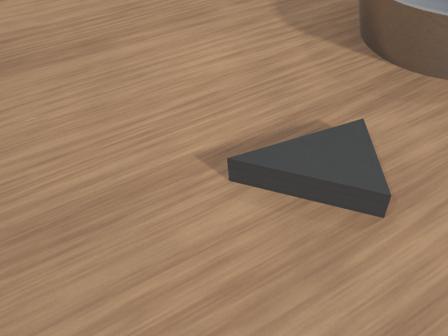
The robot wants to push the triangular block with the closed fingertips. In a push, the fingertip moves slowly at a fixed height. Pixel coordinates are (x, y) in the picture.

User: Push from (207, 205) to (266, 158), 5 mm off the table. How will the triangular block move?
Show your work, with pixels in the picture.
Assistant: In the picture, it goes mostly right.
The center of mass is at (324, 166).
The push's line passes above the center of mass.
Pushing right, above the center of mass, turns it clockwise.
Answer: It slides, and turns clockwise by about 35° (seen from above).
